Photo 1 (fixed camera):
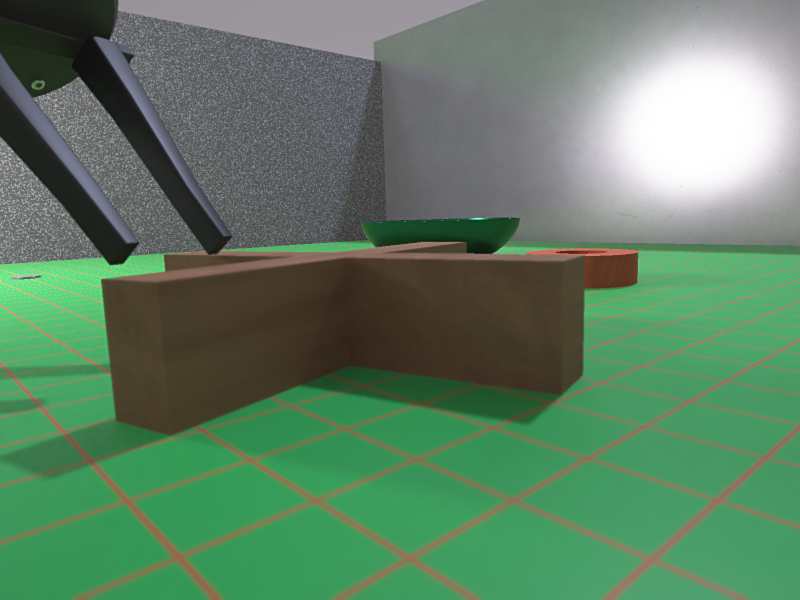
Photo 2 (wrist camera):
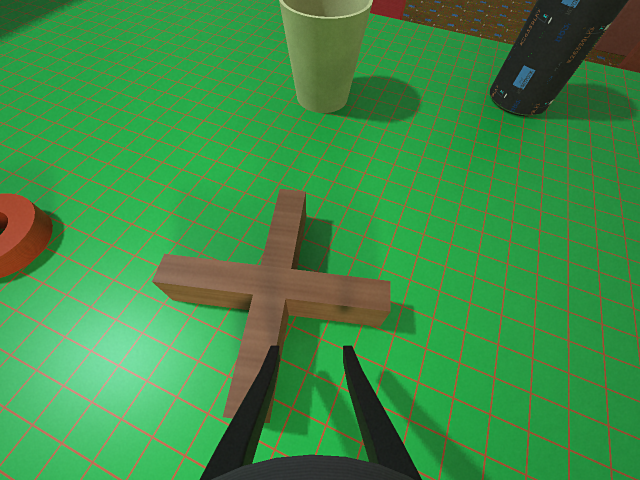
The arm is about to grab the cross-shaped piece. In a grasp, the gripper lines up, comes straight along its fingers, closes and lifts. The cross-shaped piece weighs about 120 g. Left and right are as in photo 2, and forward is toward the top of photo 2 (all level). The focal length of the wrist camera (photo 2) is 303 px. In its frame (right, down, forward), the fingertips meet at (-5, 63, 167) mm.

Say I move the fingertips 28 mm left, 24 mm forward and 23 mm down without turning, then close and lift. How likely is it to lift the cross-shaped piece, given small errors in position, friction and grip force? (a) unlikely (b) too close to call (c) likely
c

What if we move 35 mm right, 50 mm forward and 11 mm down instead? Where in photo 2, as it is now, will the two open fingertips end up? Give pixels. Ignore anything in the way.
(338, 279) and (390, 279)

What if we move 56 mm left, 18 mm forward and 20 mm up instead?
(171, 309) and (239, 309)

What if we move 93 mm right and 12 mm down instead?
(439, 358) and (497, 358)

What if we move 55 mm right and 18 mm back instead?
(382, 391) and (448, 390)

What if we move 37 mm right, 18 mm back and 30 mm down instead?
(342, 395) and (399, 395)

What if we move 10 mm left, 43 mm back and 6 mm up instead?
(250, 448) and (326, 447)
